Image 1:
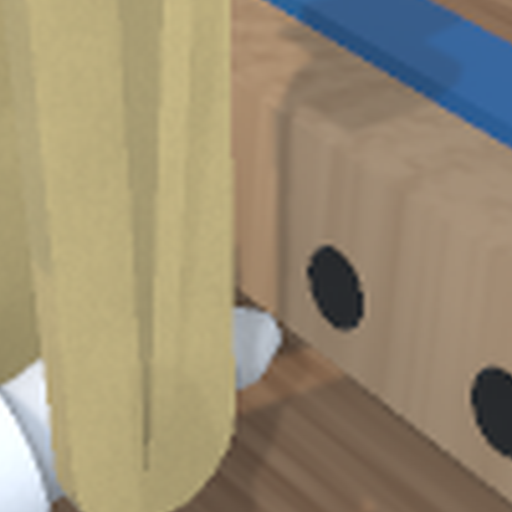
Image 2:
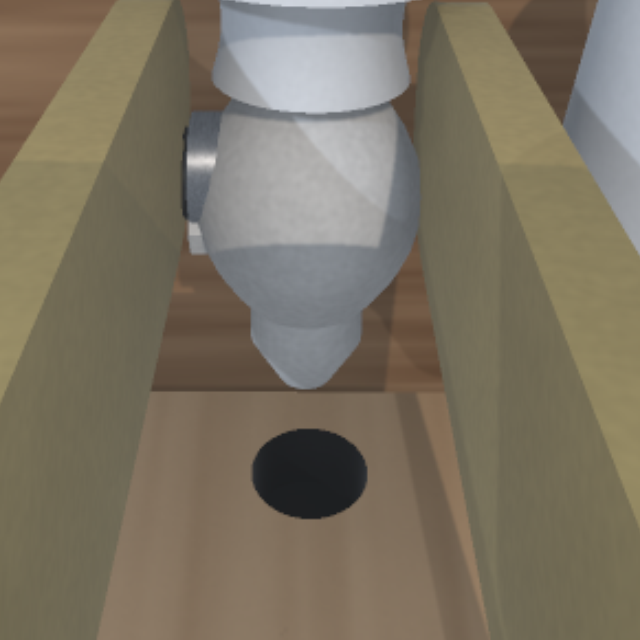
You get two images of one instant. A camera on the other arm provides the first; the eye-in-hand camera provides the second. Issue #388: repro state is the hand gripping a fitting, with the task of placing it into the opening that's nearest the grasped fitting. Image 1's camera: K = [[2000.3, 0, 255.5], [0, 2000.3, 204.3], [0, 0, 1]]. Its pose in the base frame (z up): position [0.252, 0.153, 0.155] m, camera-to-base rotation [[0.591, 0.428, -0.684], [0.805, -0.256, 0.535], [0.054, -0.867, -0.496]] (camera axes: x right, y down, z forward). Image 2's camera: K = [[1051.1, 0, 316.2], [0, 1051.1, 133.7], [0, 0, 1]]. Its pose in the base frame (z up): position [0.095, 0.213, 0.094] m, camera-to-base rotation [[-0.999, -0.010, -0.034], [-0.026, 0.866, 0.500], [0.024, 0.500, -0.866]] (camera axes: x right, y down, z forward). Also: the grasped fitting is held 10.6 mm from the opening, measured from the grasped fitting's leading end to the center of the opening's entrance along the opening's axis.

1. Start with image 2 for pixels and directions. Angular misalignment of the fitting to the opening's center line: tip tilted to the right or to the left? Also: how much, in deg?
0°
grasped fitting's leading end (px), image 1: (269, 329)
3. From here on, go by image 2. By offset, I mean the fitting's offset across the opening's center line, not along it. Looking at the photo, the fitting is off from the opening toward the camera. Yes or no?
No
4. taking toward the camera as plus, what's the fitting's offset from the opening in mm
-2.1 mm
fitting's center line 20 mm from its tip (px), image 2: (309, 179)
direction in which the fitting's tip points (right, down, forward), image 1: [0.80, -0.35, 0.48]
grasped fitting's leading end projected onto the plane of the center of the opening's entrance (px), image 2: (303, 454)
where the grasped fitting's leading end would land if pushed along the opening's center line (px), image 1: (337, 305)
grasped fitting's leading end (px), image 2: (305, 373)
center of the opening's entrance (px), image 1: (335, 288)
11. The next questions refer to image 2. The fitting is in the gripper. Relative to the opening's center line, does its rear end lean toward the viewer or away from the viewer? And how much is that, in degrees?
away, 6°
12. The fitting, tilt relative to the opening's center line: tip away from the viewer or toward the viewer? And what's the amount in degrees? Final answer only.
toward, 6°
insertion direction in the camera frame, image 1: [0.81, -0.26, 0.54]
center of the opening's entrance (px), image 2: (309, 471)
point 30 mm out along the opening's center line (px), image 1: (134, 360)
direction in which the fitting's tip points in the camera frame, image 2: [-0.02, 0.91, 0.41]
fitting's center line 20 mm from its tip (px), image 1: (132, 393)
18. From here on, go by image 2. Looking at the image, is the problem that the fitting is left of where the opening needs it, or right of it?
It's left of it.
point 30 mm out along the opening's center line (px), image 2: (317, 212)
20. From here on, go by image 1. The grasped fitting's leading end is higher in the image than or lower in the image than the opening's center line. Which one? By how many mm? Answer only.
lower, 2.0 mm
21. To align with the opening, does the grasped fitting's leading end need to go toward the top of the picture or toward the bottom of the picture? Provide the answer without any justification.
up
